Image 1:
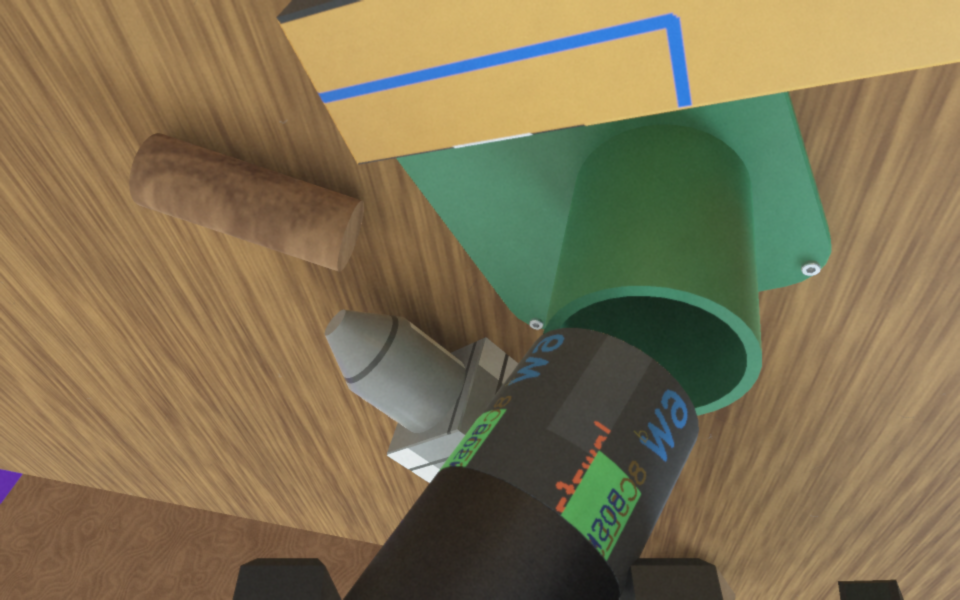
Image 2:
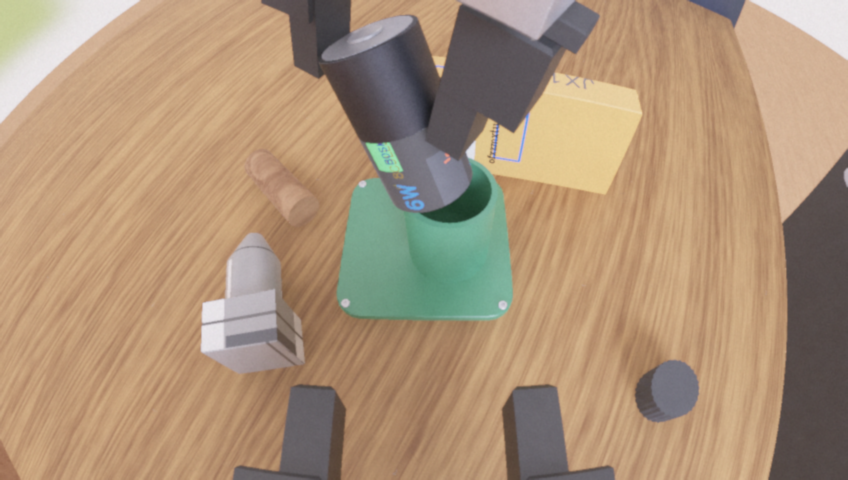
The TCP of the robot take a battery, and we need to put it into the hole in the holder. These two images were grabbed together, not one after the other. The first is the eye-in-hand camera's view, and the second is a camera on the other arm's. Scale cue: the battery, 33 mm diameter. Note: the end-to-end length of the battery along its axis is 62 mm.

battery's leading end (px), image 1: (609, 395)
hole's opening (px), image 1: (646, 359)
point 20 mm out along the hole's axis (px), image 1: (638, 458)
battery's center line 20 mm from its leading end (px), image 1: (556, 481)
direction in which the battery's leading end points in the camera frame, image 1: [0.55, -0.63, 0.55]
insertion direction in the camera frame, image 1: [0.23, -0.73, 0.64]
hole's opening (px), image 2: (449, 188)
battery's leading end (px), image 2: (430, 182)
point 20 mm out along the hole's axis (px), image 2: (449, 152)
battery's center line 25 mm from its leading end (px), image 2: (407, 129)
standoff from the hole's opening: 6 mm
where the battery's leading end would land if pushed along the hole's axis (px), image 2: (431, 191)
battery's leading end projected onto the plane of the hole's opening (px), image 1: (612, 370)
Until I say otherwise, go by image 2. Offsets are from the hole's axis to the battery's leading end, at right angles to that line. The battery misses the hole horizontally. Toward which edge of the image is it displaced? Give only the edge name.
left
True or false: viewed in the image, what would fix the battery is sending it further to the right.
True
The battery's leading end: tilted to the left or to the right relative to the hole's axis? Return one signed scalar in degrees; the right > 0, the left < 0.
16.9
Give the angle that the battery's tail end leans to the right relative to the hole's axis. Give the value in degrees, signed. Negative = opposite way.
-16.9
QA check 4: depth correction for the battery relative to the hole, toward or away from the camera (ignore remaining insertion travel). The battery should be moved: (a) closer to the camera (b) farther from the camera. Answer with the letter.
b
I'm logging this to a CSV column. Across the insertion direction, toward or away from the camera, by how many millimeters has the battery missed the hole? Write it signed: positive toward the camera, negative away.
2
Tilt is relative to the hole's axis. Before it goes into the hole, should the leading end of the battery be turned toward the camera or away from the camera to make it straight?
away
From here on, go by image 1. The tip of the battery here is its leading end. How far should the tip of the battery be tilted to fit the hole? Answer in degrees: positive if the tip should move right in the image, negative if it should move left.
-19.9°
